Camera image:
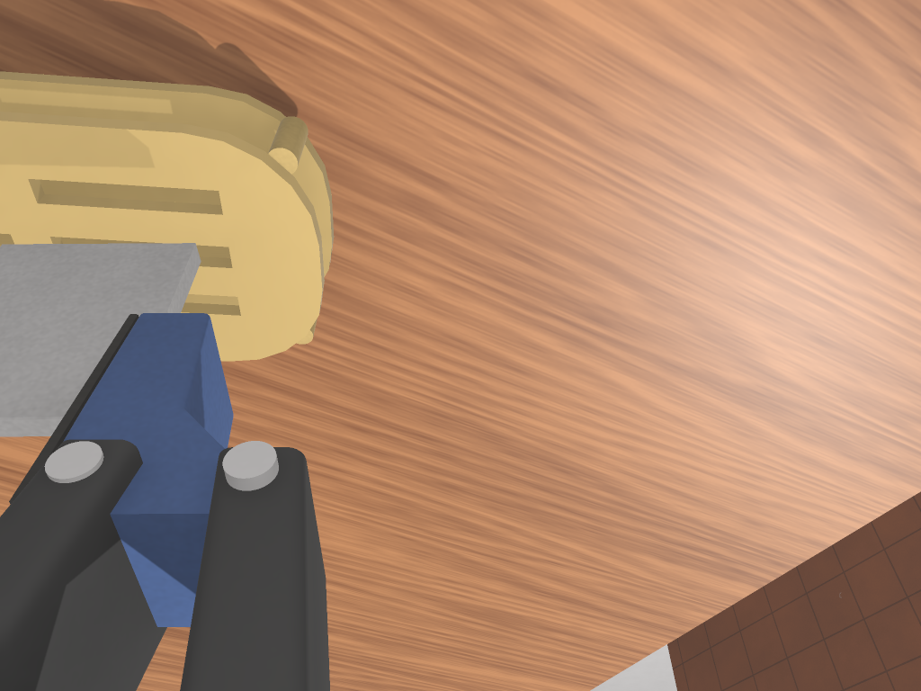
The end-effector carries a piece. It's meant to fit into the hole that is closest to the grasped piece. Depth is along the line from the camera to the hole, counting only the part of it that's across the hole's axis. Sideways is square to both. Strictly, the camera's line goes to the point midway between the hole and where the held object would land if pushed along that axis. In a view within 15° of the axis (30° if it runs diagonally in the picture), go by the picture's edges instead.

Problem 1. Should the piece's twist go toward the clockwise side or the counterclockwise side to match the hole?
clockwise
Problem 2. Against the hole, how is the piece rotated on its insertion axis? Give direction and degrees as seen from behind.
Anticlockwise 4°
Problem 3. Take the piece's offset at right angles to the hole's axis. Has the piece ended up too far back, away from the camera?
Yes
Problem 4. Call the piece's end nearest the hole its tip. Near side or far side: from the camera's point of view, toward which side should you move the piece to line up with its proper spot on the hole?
Near side
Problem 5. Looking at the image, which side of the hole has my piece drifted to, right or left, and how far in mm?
Right, 1.2 mm
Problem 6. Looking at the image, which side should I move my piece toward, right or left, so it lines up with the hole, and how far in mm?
Left, 1.2 mm
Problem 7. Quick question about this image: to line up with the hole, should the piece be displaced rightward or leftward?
It should be displaced leftward.
